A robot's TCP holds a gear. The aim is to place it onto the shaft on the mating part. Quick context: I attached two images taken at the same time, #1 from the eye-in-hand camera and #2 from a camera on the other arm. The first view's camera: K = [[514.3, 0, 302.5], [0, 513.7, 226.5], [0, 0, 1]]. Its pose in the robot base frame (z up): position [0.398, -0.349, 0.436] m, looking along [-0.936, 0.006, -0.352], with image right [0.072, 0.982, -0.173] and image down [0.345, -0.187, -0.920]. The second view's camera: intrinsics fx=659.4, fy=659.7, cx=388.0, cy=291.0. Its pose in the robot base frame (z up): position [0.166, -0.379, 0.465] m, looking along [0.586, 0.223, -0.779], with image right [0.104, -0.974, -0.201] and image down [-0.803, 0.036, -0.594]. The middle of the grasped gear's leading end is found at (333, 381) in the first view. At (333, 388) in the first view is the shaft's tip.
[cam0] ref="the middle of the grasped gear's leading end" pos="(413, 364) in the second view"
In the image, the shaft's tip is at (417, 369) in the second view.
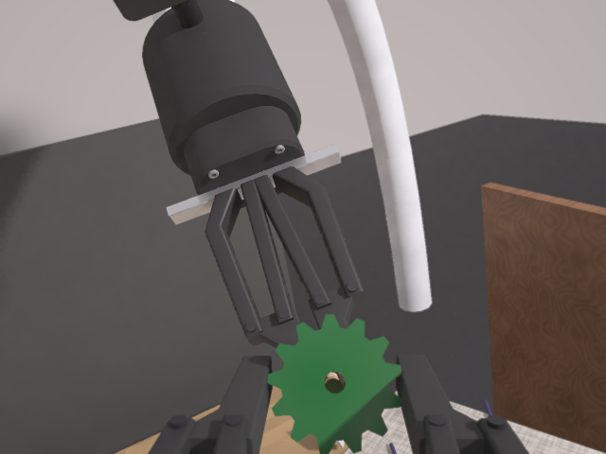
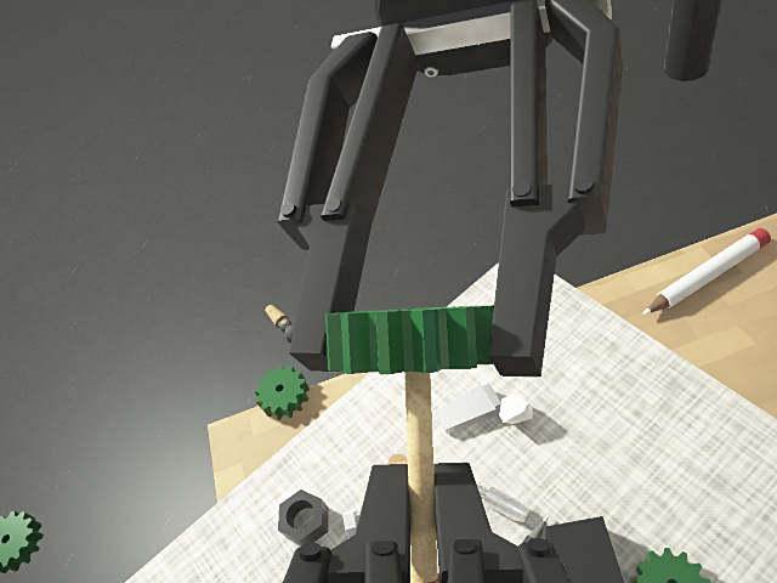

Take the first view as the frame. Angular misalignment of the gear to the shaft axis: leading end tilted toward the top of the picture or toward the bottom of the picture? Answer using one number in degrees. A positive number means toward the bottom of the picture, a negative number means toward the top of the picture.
0.1
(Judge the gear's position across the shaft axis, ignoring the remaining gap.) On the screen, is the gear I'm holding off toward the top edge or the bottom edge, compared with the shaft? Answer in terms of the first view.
top
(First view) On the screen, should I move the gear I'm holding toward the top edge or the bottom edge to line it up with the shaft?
bottom
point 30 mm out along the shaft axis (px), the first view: (334, 391)
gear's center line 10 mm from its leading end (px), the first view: (334, 382)
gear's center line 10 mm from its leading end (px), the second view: (411, 324)
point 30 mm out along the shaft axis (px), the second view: (413, 252)
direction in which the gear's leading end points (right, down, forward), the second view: [0.05, 1.00, -0.02]
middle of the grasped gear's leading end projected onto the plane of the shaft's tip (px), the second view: (414, 370)
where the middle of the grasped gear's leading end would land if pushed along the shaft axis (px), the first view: (333, 381)
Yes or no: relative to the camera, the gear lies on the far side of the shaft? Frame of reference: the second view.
No
